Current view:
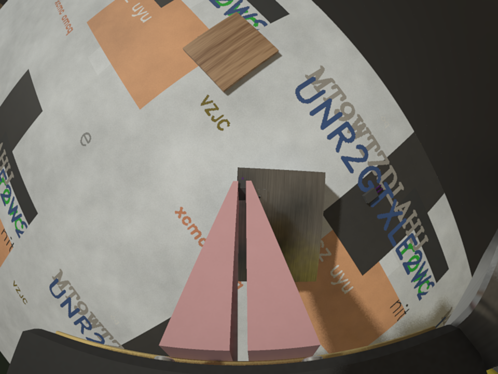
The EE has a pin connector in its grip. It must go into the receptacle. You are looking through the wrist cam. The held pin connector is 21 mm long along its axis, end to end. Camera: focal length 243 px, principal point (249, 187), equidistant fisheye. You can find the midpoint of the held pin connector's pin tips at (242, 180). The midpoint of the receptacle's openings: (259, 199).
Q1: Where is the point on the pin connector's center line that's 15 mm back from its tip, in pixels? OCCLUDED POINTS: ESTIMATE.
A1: (242, 189)

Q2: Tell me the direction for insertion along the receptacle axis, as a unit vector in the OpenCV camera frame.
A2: [-0.03, -0.03, 1.00]

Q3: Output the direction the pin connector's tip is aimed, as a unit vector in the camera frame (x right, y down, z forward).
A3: [-0.01, -0.37, 0.93]

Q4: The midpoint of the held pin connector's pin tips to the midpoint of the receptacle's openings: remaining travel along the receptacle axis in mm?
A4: Unclear when looking along the axis: about 7 to 24 mm. A side view would settle it.

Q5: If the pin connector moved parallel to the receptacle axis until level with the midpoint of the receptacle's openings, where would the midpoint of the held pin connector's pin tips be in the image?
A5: (242, 180)

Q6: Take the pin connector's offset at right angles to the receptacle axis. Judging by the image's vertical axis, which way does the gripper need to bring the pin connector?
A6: Down

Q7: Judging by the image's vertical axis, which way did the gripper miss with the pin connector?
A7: Up

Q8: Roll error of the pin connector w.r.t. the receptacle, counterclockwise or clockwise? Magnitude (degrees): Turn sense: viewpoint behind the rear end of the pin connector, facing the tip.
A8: Can't tell exactly from this view: probably between 17° clockwise and 18° counterclockwise. I'd look again from closer, or from another side.

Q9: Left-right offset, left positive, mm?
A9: 11.1 mm

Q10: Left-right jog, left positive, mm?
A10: -11.1 mm

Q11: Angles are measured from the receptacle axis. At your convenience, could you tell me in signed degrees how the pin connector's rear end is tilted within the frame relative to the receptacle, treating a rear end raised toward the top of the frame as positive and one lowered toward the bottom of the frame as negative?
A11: -20°

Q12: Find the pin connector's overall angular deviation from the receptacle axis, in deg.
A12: 20
